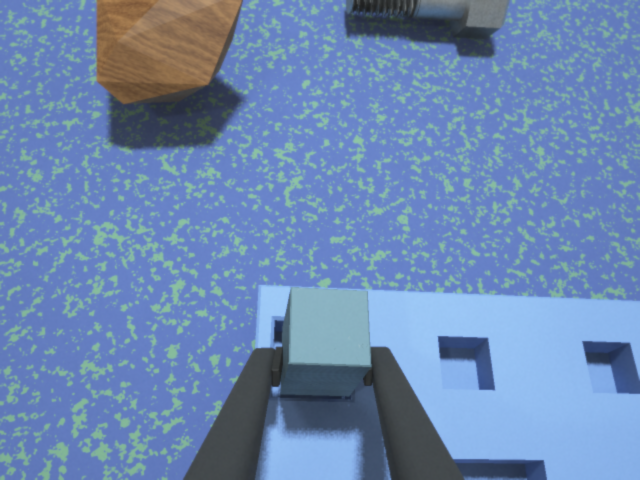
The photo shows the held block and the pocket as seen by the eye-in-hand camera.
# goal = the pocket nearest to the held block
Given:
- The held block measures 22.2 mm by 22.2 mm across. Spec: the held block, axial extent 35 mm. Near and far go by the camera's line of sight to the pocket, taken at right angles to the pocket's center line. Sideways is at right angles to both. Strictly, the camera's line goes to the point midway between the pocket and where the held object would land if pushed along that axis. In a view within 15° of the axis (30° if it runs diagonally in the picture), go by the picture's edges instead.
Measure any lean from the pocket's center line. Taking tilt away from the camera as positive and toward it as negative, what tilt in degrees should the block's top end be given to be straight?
-2.6°
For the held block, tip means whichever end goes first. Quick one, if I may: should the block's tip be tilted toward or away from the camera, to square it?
Away
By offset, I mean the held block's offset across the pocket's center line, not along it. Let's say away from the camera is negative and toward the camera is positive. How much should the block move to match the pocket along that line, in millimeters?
-1 mm
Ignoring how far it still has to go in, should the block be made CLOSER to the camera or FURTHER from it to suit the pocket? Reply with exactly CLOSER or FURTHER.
FURTHER
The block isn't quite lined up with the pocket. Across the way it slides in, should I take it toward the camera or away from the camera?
away
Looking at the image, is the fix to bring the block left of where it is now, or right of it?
The fix is to bring it left.
